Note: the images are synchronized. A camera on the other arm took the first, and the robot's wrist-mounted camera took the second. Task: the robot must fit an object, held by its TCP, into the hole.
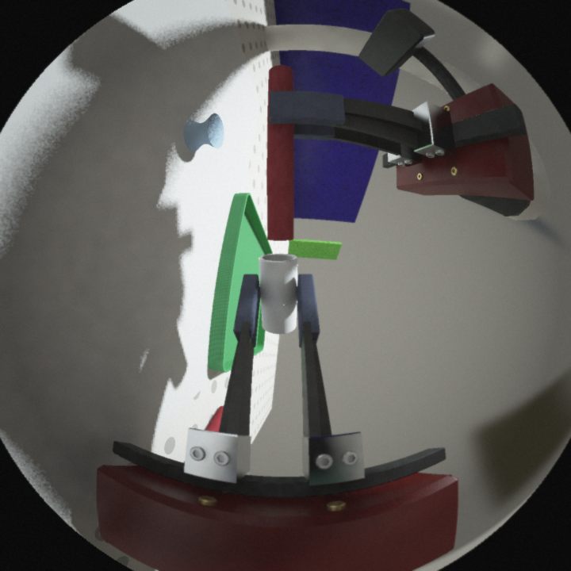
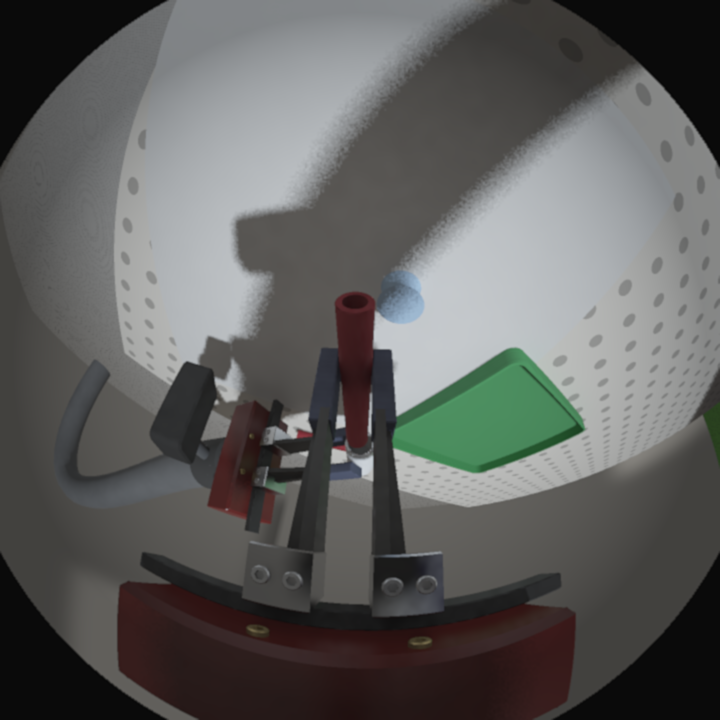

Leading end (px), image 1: (280, 239)
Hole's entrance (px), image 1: (278, 257)
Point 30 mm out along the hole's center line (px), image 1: (277, 199)
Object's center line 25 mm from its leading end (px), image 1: (280, 190)
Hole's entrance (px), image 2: (360, 443)
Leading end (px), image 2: (357, 438)
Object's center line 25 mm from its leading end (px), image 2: (356, 418)
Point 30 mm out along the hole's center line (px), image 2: (360, 421)
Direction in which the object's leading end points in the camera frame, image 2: [0.00, 0.68, 0.73]
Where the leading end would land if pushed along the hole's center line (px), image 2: (357, 444)
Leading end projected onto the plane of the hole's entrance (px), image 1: (280, 257)
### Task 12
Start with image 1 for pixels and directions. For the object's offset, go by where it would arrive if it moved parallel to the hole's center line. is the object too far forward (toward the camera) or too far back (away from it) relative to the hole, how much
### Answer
too far forward, 2 mm
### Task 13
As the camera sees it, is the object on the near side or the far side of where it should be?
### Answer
the near side
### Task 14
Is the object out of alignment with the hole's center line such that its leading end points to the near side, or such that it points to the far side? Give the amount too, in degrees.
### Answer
0.0°
